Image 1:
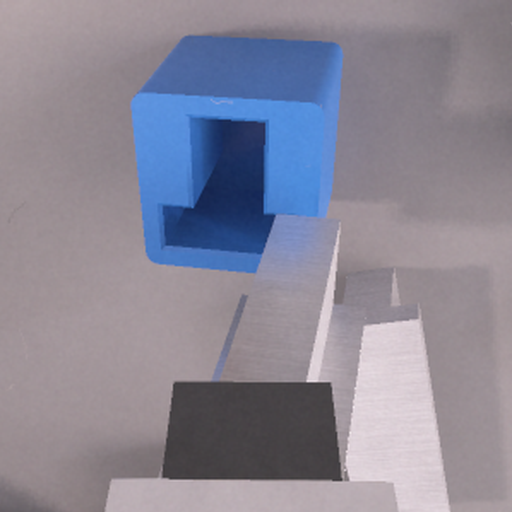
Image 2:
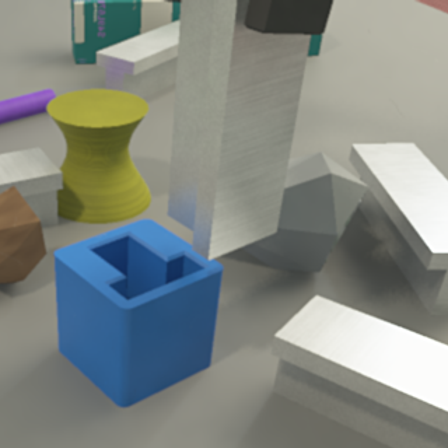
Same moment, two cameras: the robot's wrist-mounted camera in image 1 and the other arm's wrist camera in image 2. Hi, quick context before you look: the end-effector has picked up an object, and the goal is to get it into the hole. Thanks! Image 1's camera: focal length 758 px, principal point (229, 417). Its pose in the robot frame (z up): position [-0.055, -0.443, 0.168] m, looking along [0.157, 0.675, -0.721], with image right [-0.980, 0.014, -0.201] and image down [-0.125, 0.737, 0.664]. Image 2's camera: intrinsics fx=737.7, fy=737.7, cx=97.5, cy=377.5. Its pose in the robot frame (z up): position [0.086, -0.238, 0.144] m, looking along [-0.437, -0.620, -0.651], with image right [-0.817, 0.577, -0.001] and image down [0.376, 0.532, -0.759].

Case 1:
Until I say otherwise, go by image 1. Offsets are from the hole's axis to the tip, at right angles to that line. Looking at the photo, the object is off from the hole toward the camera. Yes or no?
No
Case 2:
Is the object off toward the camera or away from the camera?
away from the camera
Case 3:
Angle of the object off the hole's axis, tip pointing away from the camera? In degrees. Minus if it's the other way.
0
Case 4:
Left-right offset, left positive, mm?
-19 mm
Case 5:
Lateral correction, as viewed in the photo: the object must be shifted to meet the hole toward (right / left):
Left
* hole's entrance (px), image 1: (227, 191)
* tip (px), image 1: (304, 275)
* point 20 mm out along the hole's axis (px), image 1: (203, 243)
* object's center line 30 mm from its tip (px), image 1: (279, 374)
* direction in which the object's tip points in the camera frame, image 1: [0.21, -0.66, 0.72]
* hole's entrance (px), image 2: (137, 259)
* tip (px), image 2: (212, 227)
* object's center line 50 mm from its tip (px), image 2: (233, 31)
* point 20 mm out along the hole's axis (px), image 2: (140, 194)
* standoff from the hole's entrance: 10 mm
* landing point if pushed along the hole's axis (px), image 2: (208, 258)
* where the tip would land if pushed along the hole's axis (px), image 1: (311, 249)
